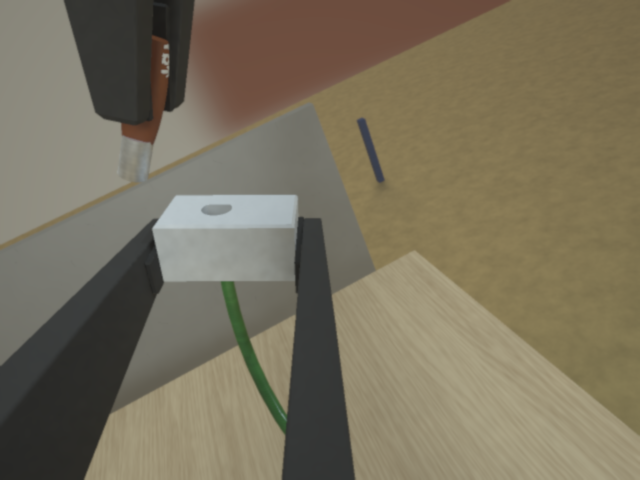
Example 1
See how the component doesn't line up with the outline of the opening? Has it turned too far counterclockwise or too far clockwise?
counterclockwise

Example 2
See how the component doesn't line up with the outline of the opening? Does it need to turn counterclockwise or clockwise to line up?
clockwise

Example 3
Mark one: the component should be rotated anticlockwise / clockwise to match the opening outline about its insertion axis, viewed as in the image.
clockwise

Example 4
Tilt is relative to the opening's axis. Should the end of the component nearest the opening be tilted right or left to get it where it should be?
right

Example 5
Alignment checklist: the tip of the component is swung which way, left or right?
left

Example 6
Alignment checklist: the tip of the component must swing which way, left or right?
right

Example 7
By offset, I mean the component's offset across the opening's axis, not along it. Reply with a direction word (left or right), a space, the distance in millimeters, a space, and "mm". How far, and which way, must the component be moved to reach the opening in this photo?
right 21.3 mm
